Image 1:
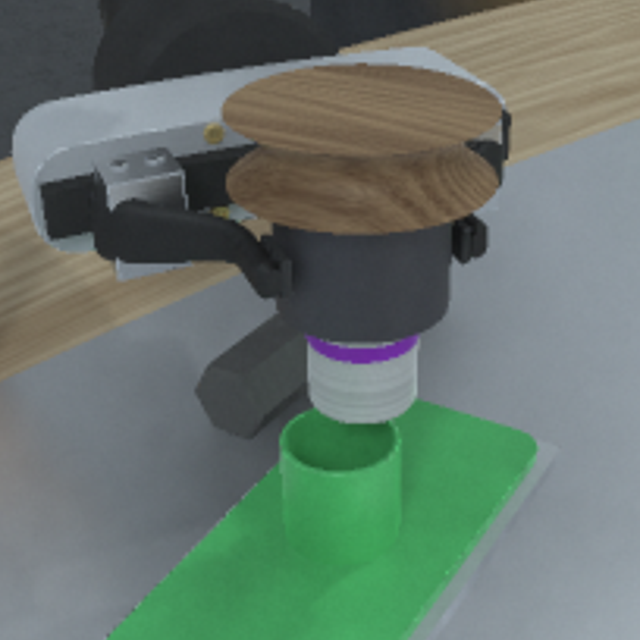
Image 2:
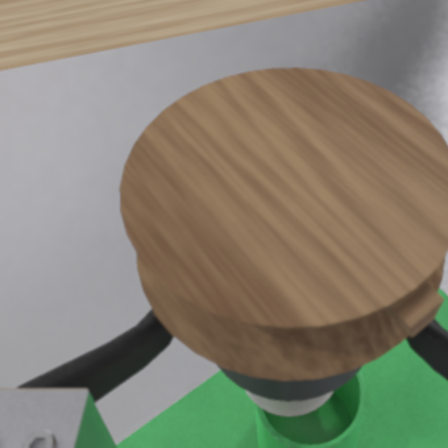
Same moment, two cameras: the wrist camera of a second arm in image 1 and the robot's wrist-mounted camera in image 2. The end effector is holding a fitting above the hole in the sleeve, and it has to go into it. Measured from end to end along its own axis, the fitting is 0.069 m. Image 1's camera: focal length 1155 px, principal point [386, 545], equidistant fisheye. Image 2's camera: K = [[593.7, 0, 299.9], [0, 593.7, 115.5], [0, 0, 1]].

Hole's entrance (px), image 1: [340, 437]
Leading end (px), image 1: [362, 394]
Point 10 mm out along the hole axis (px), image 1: [339, 401]
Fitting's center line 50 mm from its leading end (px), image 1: [361, 190]
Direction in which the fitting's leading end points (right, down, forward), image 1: [-0.01, 0.75, 0.66]
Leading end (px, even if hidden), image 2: [289, 365]
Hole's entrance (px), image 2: [310, 390]
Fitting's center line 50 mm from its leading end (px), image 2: [291, 239]
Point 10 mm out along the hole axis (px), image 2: [311, 372]
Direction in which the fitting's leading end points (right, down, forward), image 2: [-0.02, 0.74, 0.67]
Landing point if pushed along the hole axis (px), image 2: [289, 385]
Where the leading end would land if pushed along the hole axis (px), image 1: [363, 435]
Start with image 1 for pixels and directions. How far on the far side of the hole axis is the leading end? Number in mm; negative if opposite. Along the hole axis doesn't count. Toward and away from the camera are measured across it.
0.9
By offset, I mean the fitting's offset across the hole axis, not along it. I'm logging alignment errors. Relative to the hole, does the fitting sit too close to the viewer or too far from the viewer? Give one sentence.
It sits too far from the viewer.
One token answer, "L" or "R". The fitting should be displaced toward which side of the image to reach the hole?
L
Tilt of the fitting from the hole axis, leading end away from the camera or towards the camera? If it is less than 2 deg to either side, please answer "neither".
neither
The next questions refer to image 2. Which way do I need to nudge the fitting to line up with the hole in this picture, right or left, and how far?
Right, 5.3 mm
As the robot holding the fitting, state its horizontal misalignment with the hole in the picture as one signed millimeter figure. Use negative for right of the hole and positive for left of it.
+5.3 mm
